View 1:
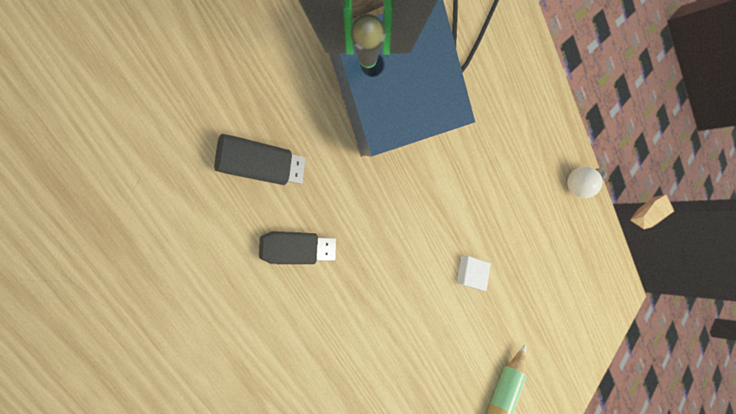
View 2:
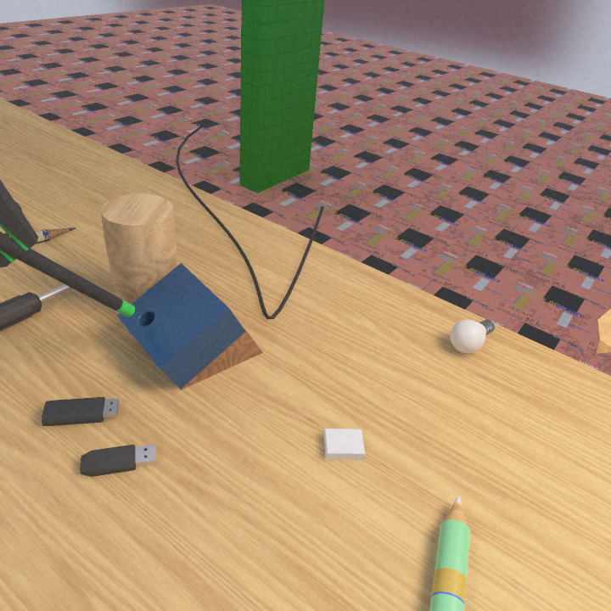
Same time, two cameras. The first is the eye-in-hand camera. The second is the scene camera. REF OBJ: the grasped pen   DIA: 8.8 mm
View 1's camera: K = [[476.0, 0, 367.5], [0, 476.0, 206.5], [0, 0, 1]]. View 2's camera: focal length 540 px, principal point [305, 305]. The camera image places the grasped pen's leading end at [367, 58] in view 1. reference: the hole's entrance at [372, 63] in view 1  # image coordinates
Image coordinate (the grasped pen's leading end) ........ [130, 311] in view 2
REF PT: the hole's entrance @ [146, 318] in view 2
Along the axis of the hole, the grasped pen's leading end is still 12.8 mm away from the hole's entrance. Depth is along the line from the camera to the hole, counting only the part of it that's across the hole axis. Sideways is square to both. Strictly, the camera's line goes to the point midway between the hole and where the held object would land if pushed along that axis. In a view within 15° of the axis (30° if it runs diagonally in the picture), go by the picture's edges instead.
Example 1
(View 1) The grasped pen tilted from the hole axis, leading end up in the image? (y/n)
yes
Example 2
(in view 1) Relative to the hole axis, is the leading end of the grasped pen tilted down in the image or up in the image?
up
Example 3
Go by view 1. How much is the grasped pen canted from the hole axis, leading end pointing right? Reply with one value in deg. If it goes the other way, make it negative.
11
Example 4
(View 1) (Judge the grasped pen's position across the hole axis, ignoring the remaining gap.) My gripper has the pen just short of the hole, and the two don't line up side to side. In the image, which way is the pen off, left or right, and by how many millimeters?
Left, 4.8 mm
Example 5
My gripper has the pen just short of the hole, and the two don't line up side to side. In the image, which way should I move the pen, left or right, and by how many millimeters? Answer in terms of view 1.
Right, 4.8 mm
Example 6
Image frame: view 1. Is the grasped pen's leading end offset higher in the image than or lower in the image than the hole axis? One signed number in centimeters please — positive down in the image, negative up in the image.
-0.02
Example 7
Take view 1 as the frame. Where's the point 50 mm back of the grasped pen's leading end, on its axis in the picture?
[367, 51]
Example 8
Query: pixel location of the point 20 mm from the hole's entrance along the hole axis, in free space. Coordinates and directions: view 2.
[131, 302]
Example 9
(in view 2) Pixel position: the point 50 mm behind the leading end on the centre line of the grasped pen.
[76, 282]
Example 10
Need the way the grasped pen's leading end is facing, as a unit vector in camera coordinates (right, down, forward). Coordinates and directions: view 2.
[0.40, 0.37, 0.84]
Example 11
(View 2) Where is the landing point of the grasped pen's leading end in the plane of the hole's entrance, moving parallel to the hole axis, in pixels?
[140, 321]
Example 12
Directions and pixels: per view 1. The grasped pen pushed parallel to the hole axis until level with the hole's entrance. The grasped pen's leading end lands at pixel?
[363, 62]
